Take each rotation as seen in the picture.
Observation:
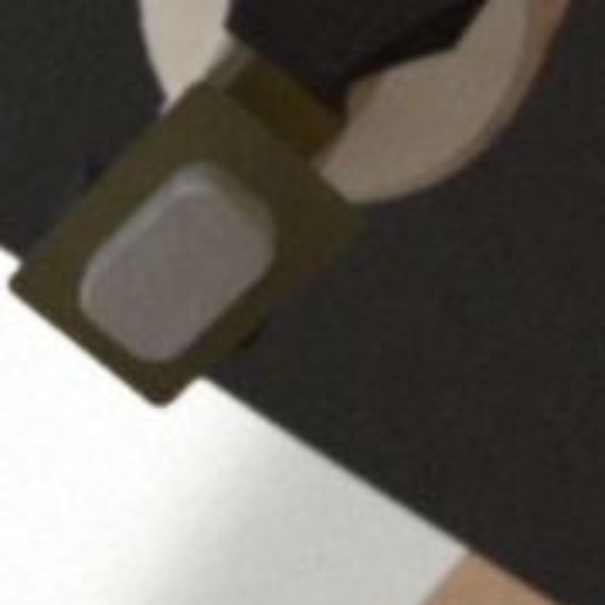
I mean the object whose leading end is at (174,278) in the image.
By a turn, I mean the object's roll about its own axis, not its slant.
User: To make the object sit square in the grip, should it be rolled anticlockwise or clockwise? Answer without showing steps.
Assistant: Anticlockwise
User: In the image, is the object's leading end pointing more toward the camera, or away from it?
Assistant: Toward
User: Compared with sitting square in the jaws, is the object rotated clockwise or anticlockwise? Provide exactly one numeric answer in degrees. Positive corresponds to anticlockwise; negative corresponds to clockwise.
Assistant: -12
